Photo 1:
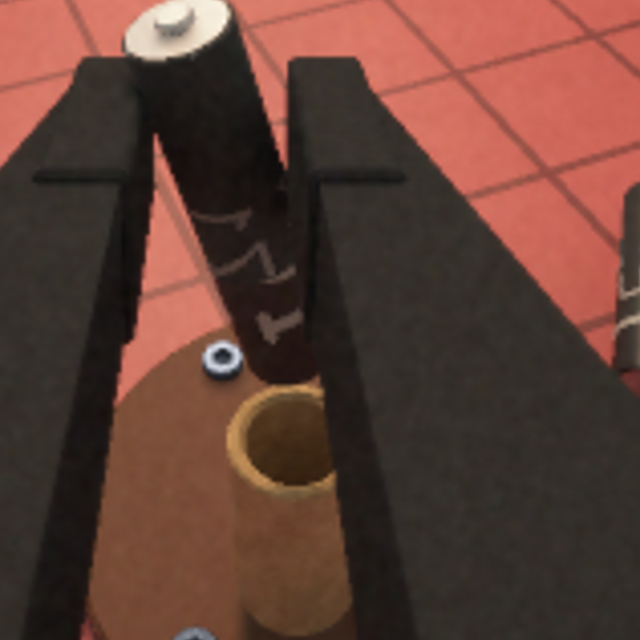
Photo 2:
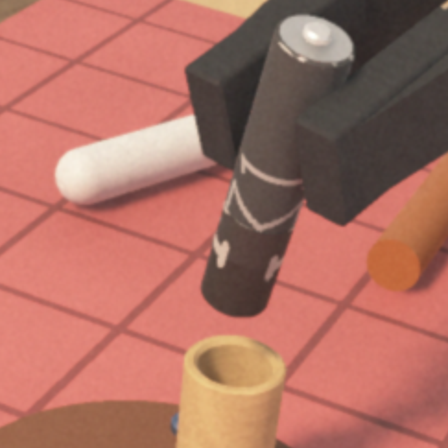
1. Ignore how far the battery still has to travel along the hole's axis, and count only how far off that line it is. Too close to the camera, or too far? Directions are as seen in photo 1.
Too far.
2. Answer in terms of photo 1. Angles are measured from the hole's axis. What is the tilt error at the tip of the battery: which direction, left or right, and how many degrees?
Right, 13°
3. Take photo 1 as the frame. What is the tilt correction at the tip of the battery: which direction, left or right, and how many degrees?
Left, 13°
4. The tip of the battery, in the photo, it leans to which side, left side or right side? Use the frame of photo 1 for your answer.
right
